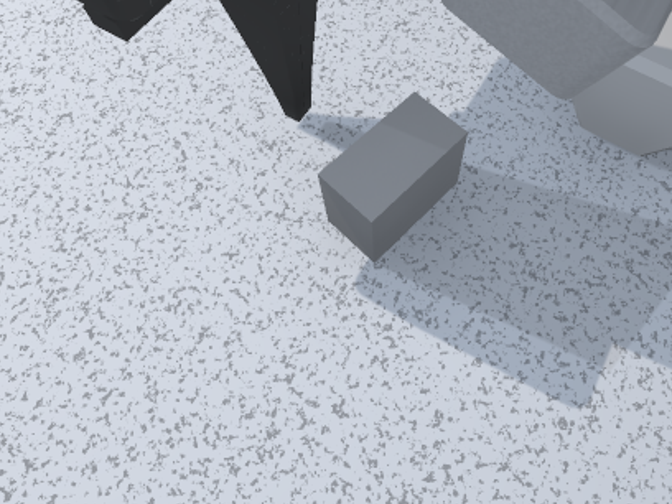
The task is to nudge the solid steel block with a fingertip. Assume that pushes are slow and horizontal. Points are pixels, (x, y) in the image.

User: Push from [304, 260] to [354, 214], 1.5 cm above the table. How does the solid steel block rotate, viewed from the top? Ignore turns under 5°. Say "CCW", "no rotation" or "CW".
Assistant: no rotation
